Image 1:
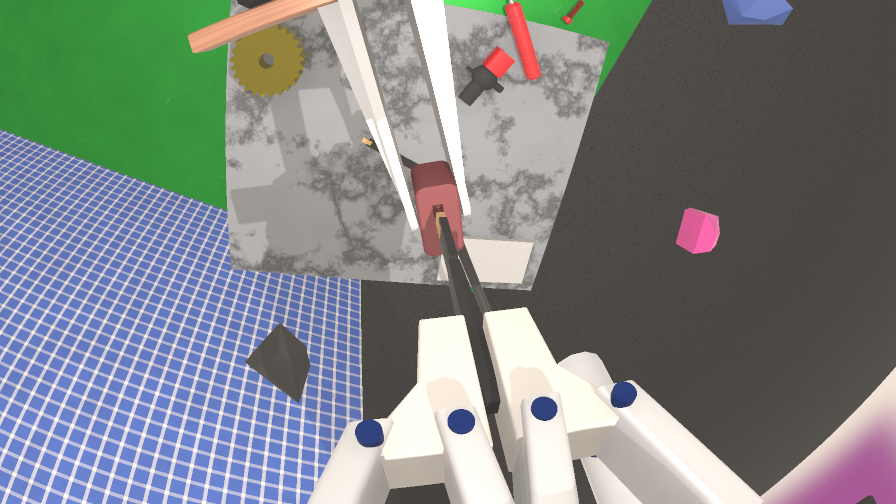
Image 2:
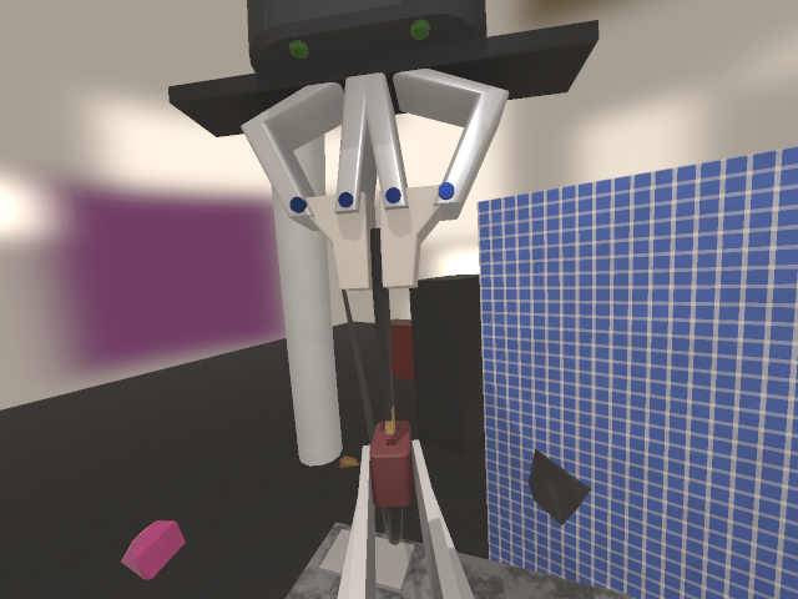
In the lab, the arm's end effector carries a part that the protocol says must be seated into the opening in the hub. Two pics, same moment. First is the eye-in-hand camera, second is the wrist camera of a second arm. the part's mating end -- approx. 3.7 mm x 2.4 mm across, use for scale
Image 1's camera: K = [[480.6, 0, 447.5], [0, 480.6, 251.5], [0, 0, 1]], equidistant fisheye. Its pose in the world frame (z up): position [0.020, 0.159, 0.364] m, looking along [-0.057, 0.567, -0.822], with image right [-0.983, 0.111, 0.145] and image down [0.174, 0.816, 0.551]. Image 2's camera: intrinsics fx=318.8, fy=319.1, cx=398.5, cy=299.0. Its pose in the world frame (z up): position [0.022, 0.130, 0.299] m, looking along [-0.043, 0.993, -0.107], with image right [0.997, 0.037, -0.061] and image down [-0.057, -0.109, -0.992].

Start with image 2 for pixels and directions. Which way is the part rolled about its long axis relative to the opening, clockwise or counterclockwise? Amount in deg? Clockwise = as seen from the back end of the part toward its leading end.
clockwise, 9°
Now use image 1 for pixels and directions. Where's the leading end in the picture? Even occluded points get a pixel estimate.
(439, 217)
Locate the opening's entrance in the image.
(438, 211)
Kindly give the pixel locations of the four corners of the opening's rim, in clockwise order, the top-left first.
(432, 206), (442, 204), (444, 216), (434, 217)
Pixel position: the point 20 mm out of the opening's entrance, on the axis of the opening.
(448, 251)
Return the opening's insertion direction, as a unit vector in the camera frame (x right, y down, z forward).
[-0.15, -0.60, 0.79]
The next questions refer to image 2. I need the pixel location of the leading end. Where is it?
(390, 431)
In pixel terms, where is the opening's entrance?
(391, 441)
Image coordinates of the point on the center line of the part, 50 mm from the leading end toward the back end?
(379, 278)
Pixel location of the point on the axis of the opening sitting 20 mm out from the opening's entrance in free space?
(387, 381)
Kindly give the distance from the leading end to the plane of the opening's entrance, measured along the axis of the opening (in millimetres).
3.3 mm
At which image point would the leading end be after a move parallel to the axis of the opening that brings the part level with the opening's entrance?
(391, 441)
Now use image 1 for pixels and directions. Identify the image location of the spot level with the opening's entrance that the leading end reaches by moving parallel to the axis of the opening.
(438, 211)
